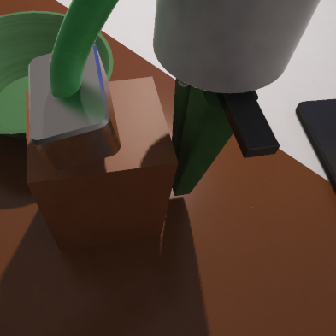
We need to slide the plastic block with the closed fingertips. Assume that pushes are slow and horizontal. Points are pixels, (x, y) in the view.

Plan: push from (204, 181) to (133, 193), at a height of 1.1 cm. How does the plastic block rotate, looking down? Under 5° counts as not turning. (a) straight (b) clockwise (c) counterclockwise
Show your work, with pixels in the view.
In the view, it goes mostly left.
The center of mass is at (101, 172). Projected to the push's height, it's at (104, 198).
The push's line passes through the center of mass.
Pushing left, through the center of mass, slides it with almost no turn.
Answer: a
